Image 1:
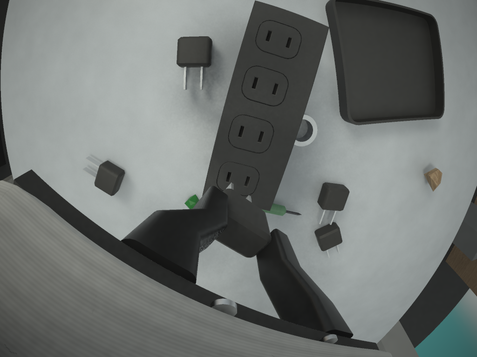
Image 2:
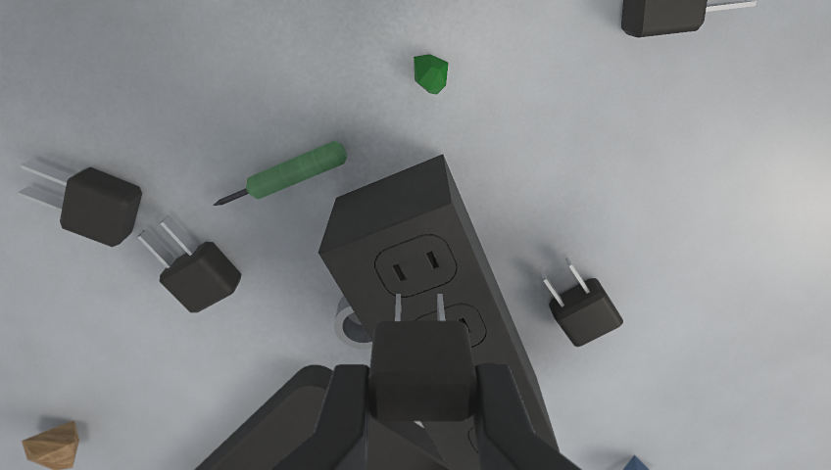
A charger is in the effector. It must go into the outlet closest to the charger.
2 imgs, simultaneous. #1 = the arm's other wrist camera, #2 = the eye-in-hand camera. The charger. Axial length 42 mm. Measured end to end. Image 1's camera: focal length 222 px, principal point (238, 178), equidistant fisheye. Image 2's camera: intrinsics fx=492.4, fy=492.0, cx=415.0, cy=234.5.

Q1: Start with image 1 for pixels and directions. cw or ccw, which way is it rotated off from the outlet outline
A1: cw

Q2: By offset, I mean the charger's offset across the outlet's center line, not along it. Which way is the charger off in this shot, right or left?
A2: It's off to the left.

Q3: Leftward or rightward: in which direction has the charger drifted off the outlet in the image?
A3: Leftward
